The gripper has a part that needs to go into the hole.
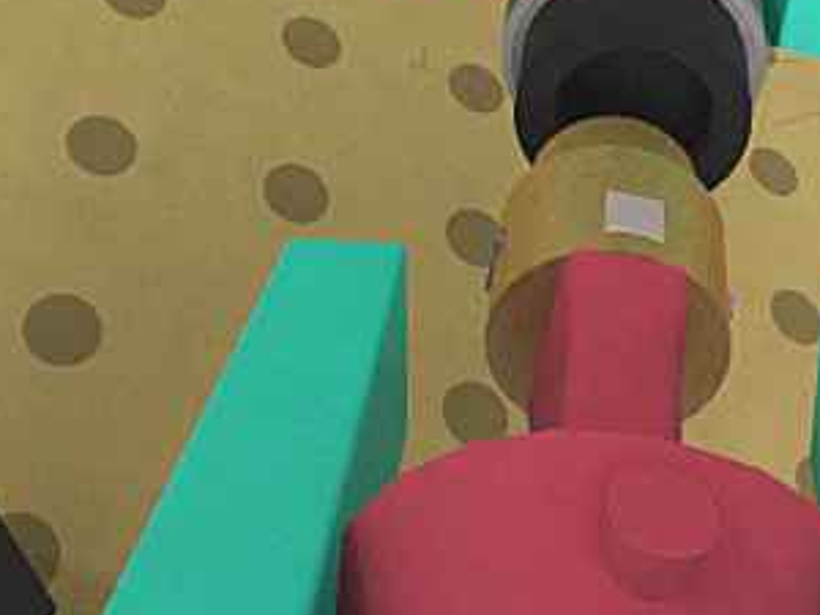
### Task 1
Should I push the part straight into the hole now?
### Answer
Not yet. Move the part 1.2 mm right and 1.5 mm towards the camera. Then push it straight in.
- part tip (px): x=613, y=181
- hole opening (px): x=632, y=118
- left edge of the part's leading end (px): x=534, y=179
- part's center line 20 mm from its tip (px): x=605, y=406
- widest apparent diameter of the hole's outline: 165 px
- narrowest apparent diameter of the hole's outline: 137 px
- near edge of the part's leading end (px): x=614, y=116
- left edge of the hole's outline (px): x=550, y=115

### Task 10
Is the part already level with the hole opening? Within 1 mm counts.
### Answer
no
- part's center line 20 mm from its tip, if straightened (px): x=605, y=403
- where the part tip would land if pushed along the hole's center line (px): x=614, y=136
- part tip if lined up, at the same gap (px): x=631, y=163
